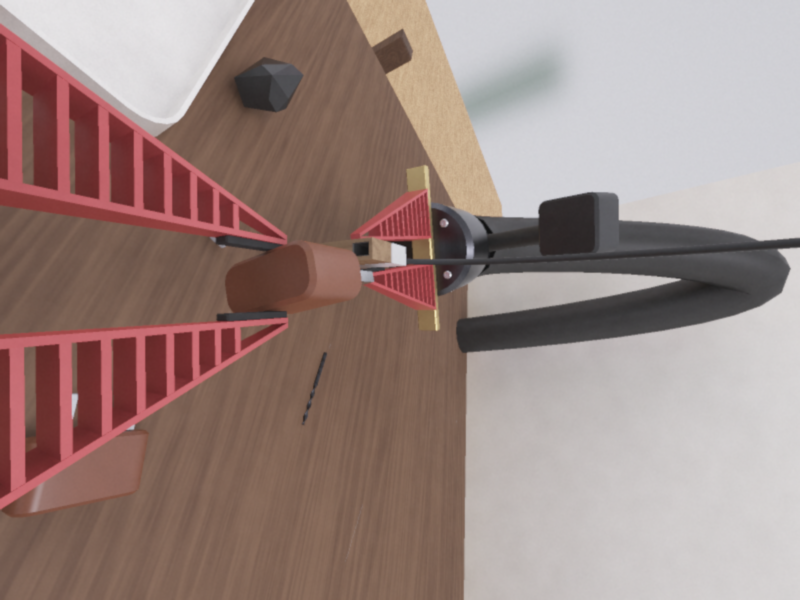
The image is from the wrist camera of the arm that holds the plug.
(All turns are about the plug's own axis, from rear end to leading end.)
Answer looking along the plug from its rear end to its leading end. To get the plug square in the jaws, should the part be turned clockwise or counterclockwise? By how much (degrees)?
Clockwise, 10 deg
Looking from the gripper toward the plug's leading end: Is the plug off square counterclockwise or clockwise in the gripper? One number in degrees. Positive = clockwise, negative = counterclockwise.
-10
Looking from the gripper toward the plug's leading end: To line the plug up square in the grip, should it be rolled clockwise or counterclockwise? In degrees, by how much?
Clockwise, 10 deg
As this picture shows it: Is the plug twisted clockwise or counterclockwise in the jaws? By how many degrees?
Counterclockwise, 10 deg
